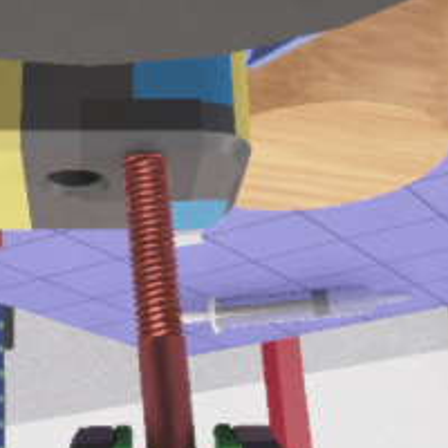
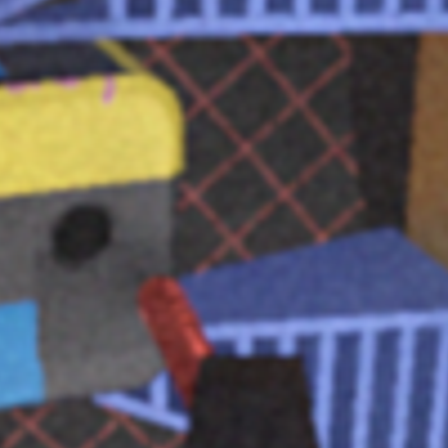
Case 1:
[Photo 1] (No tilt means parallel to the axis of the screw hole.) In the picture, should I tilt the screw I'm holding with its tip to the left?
No
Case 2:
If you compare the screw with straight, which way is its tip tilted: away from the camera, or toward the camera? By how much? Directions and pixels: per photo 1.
Toward the camera, 5 degrees
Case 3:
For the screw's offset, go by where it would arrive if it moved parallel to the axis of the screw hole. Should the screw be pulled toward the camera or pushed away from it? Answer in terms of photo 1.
pushed
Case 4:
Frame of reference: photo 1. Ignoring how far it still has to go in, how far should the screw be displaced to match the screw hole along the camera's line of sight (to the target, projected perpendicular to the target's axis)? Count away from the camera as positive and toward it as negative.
+7.5 mm
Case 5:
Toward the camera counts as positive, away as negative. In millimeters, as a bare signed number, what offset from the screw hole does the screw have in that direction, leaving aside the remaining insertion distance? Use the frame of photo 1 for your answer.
7.5
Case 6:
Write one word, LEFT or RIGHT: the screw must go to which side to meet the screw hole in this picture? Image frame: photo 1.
LEFT
